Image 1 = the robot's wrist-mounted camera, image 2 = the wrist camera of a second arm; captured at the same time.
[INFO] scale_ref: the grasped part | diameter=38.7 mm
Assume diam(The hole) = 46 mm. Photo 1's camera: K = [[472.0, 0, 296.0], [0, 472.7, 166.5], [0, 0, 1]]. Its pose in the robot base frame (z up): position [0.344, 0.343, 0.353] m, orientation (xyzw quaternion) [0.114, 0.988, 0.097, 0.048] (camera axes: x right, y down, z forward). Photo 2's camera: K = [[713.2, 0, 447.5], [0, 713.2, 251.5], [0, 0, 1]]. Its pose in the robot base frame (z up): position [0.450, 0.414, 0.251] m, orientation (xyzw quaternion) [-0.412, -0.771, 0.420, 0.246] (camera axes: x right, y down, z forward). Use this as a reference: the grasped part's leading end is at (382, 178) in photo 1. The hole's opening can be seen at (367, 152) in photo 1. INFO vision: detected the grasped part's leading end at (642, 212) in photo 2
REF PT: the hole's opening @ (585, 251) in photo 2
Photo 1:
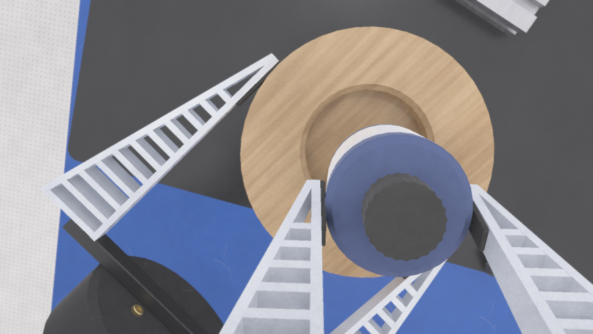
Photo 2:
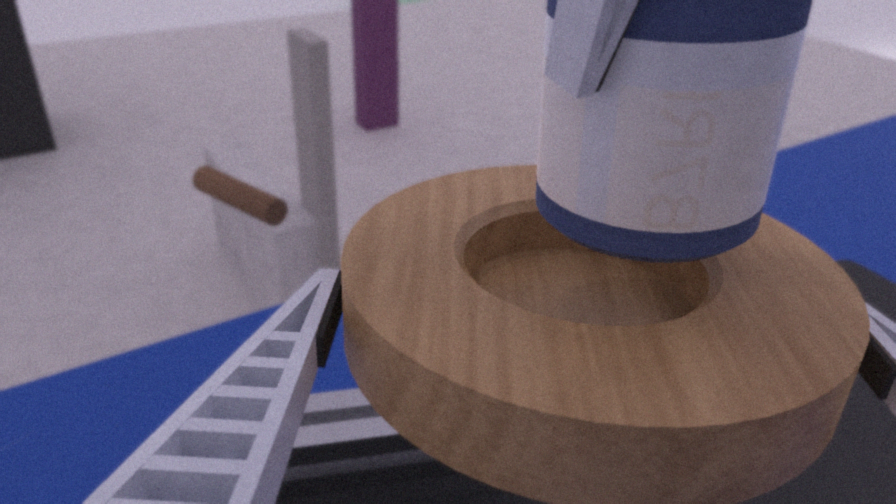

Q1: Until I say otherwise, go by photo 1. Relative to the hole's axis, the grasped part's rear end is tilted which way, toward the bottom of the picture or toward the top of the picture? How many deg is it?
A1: 0°
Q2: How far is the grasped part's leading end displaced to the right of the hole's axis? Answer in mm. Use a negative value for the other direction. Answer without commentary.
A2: 4.4
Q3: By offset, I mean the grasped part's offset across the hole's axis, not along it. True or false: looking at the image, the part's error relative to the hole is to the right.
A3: True
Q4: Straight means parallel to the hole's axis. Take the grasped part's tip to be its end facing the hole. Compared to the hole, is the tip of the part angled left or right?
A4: Right.
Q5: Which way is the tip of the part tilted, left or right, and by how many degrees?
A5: Right, 3 degrees
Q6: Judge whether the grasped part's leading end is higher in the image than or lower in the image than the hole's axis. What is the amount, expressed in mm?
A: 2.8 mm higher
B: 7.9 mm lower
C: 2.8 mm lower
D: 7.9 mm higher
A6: B
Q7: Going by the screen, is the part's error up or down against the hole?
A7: The error is down on the screen.
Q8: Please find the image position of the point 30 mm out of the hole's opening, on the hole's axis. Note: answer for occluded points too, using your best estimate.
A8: (379, 165)
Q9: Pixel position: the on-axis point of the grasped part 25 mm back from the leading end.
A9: (390, 193)
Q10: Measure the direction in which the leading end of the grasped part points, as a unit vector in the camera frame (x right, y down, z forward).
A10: [0.09, -0.16, 0.98]
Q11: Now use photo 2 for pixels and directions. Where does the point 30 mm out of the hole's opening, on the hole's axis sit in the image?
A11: (608, 96)
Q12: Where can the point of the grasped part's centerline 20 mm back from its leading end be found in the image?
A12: (658, 105)
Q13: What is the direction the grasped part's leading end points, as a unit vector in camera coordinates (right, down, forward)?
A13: [0.01, 0.86, 0.51]
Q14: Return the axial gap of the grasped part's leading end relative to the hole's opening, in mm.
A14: 9.6
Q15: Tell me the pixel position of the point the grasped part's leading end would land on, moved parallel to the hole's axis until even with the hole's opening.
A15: (634, 259)
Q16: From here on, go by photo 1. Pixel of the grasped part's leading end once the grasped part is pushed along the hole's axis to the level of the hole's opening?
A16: (378, 173)
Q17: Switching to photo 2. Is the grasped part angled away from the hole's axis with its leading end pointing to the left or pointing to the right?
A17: Right
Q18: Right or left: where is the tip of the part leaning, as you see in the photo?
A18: right
